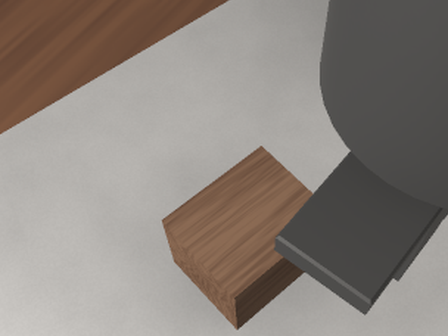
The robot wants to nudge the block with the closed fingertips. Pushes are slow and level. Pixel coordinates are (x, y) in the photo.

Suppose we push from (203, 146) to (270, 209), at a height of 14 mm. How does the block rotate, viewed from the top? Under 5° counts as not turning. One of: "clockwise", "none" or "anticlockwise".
clockwise
